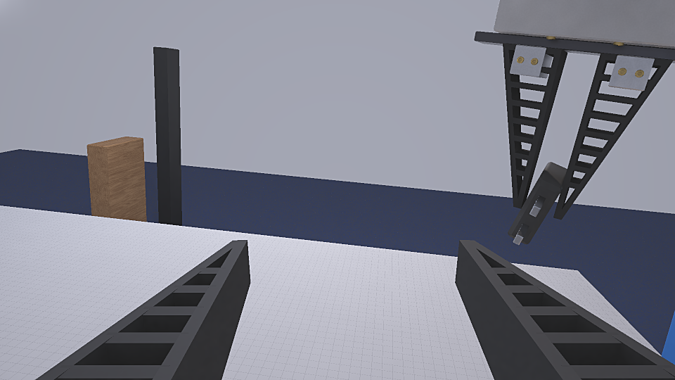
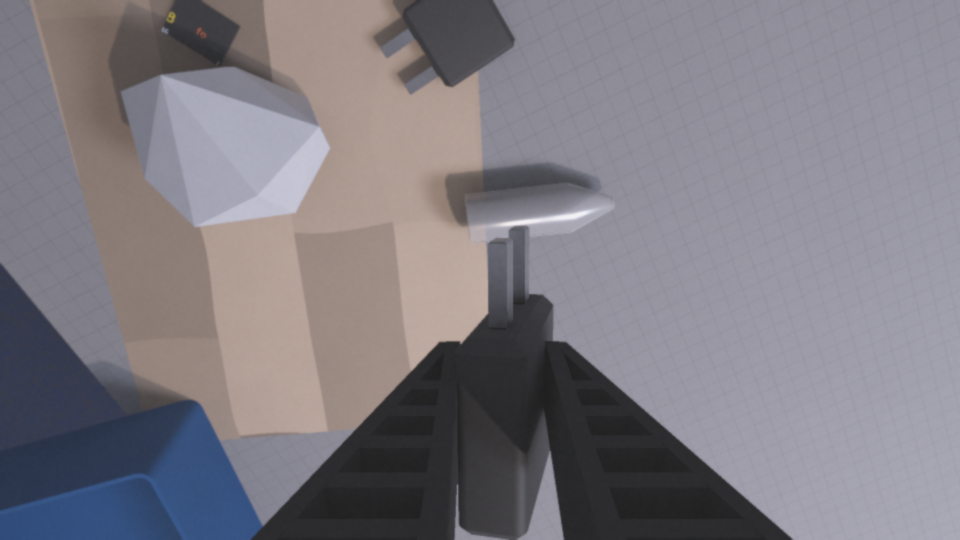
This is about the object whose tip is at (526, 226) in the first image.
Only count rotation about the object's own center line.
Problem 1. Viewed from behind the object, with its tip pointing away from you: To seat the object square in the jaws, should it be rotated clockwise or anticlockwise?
clockwise

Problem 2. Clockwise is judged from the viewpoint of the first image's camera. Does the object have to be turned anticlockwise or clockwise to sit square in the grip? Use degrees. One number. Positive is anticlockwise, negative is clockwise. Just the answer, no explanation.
14
